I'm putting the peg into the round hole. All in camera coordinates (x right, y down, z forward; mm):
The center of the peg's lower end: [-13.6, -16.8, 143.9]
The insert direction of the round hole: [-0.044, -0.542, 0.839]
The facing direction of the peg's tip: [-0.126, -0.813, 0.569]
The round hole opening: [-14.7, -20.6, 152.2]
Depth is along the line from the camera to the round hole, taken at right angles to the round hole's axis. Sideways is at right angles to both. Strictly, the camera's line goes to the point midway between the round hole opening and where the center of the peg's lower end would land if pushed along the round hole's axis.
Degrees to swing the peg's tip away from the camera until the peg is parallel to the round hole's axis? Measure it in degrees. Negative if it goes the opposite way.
21
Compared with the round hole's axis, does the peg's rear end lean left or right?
Right
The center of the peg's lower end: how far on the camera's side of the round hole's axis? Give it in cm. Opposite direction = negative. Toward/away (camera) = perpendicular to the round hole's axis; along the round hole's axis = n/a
0.1
